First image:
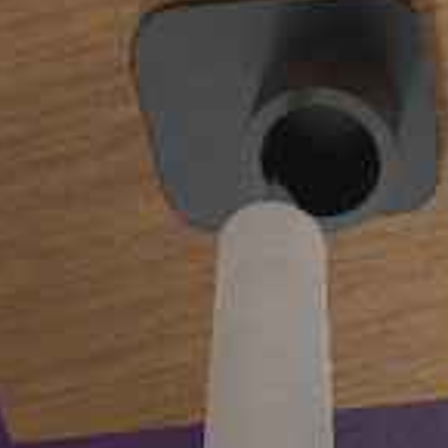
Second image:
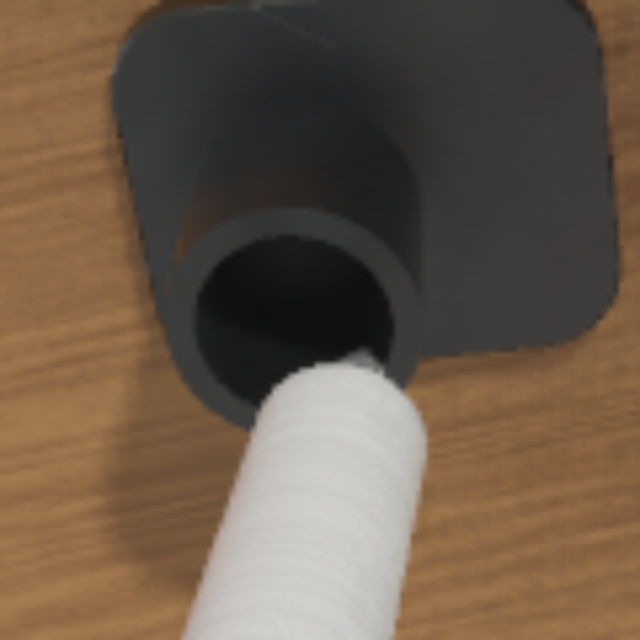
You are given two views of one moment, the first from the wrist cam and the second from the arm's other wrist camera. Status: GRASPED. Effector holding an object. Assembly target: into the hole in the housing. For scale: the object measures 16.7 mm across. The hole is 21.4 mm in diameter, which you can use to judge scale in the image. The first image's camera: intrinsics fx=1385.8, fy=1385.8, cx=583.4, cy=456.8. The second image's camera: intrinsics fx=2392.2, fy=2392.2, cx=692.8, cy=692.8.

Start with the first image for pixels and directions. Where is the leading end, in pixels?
(273,180)
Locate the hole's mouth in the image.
(320,162)
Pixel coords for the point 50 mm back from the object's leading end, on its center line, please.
(271,340)
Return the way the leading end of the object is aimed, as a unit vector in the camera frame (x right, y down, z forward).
[-0.16, -0.62, 0.76]
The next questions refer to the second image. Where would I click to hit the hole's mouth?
(294,327)
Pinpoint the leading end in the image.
(364,354)
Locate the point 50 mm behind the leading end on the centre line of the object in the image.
(307,571)
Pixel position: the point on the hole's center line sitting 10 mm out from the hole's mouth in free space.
(290,369)
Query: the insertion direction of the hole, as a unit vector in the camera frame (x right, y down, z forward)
[-0.09, -0.57, 0.82]
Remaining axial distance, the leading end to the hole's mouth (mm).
7.3 mm
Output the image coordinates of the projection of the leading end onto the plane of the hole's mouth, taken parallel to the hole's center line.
(365,324)
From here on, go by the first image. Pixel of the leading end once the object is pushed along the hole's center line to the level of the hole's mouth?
(277,164)
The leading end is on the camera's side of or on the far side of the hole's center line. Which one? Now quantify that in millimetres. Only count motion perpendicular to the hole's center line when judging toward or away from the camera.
far side, 2.2 mm
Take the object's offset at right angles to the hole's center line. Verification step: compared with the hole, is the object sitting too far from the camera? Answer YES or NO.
YES
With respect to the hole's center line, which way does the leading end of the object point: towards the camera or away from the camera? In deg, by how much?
towards, 3°
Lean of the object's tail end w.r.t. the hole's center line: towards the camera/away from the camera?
away
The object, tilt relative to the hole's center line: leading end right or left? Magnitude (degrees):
left, 5°
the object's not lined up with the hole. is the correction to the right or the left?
to the right
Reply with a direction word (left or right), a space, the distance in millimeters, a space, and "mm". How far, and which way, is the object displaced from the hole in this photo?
left 7.3 mm
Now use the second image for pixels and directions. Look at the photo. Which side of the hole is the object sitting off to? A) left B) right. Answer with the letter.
B
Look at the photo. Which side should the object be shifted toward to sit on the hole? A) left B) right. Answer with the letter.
A
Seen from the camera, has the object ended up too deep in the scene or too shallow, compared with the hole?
Too shallow
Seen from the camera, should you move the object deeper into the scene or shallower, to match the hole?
Deeper
